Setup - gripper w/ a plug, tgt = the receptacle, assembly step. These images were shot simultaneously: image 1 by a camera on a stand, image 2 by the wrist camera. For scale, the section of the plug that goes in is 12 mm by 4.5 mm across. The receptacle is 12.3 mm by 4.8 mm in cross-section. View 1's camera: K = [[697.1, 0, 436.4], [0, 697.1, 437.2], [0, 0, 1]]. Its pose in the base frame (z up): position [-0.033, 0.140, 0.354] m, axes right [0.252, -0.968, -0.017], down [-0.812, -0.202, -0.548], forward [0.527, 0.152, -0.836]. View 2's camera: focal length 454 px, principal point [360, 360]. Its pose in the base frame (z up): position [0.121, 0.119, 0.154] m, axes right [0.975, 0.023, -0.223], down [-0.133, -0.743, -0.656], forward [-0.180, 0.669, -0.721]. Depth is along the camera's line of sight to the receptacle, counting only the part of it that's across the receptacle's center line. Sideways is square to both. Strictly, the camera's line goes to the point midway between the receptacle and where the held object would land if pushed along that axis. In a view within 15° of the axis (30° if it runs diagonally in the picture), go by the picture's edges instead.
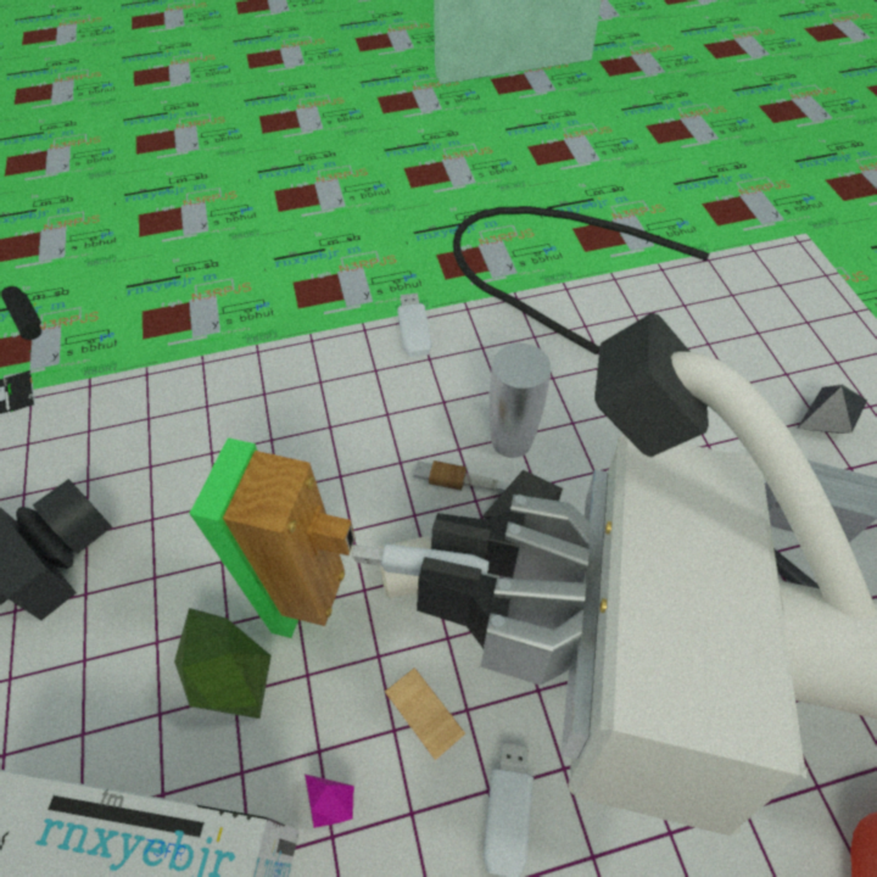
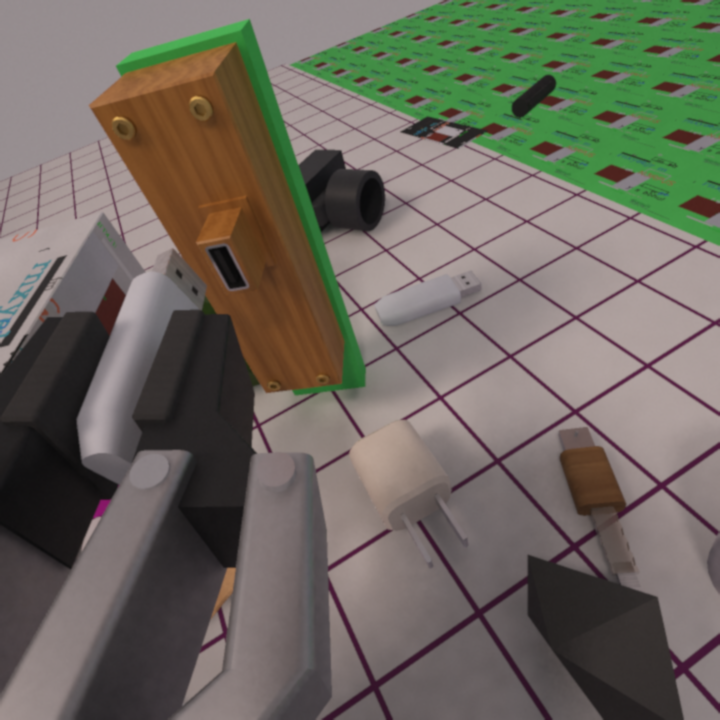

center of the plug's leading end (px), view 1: [354, 553]
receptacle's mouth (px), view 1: [350, 538]
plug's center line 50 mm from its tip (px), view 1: [481, 571]
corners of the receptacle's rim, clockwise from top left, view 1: [350, 526], [353, 539], [350, 549], [346, 537]
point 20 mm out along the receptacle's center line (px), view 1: [397, 549]
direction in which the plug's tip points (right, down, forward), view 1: [-0.99, -0.12, 0.08]
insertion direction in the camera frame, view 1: [-0.97, -0.20, 0.15]
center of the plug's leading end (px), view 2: [183, 270]
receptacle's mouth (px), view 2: [227, 268]
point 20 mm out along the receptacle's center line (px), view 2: [207, 325]
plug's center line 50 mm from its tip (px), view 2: [128, 463]
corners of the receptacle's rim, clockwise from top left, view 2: [207, 249], [225, 245], [247, 286], [229, 289]
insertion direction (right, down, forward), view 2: [0.02, -0.74, 0.67]
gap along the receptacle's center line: 5.0 mm
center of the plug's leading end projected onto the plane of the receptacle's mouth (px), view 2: [189, 257]
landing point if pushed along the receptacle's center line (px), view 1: [342, 550]
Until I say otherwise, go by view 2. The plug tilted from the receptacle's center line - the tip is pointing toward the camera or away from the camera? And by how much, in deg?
away, 4 degrees
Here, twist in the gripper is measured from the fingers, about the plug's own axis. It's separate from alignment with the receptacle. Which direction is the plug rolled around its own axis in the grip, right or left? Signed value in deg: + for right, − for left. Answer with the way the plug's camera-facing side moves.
-23
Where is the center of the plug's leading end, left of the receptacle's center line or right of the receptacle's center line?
left
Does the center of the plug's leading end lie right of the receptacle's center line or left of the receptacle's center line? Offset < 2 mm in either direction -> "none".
left
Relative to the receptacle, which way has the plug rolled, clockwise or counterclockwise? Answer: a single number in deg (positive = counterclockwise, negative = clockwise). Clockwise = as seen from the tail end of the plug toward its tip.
+11
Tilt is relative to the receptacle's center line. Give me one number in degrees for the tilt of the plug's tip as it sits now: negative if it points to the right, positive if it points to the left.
+5°
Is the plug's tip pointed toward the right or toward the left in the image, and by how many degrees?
Toward the left, 5°
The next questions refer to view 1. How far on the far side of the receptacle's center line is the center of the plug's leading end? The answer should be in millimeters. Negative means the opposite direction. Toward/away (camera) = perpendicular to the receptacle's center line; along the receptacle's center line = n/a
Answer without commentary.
-7.3
